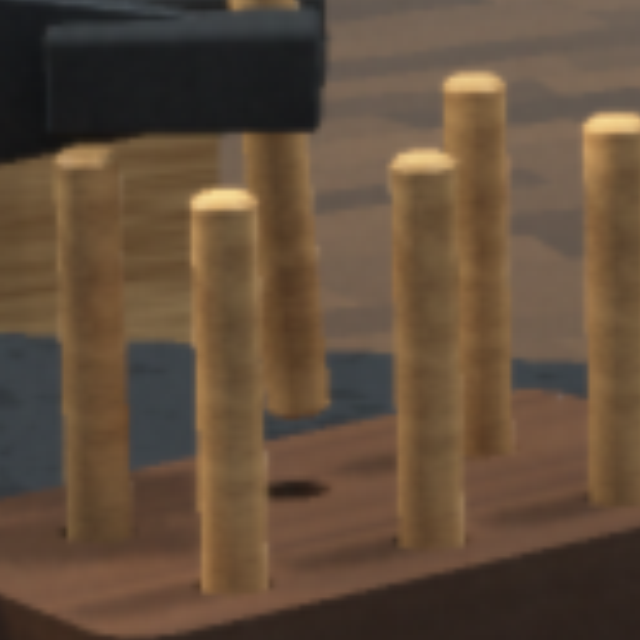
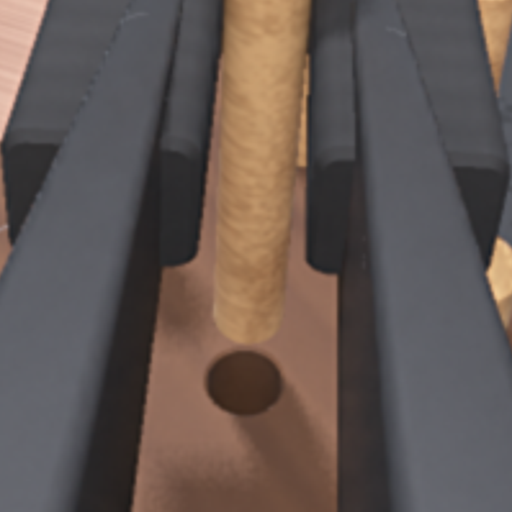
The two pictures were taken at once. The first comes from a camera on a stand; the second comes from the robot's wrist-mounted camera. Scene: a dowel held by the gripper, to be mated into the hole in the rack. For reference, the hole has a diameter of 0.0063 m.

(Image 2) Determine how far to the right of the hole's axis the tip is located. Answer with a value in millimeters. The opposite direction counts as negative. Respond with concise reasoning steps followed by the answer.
Tip at [248, 318], hole at [244, 380]
Gap along the axis ≈ 7.0 mm
Pushed straight in, it lands at [245, 374]
Its miss has a component of 0.0 px to the right
Scale that way ≈ 12.08 px/mm
Offset = 0.0 / 12.08 = 0.0 mm
=> 0.0

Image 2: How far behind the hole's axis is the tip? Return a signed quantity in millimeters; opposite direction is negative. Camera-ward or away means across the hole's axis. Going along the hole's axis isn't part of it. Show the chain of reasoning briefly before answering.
Image 2: tip at [248, 318], hole at [244, 380]
Image 1: tip at [298, 412], hole at [293, 488]
Let g be the gap along the axis, d the offset away from image 2's camera, and s the offset to the right in image 2
s ≈ 0.0 mm
In image 2 it looks 4.6 mm out along the axis: 0.6 g + 0.8 d = 4.6
In image 1 it looks 6.7 mm out along the axis: 0.96 g - 0.01 d - 0.28 s = 6.7
Solving: g = 7.0 mm, d = 0.5 mm
=> +0.5

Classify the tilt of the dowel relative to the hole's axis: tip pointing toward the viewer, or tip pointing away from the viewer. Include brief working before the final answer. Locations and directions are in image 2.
If it were straight, the dowel would be seen about 39° from end-on
It's seen about 36° from end-on
Its back end leans 39 - 36 = 3° toward the viewer, so its tip points away from the viewer
=> away
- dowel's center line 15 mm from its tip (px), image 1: [284, 247]
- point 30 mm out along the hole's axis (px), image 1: [284, 159]
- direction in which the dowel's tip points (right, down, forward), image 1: [0.08, 0.96, 0.27]
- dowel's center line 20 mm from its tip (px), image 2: [259, 142]
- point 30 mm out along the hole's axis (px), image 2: [262, 104]
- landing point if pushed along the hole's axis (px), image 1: [300, 488]
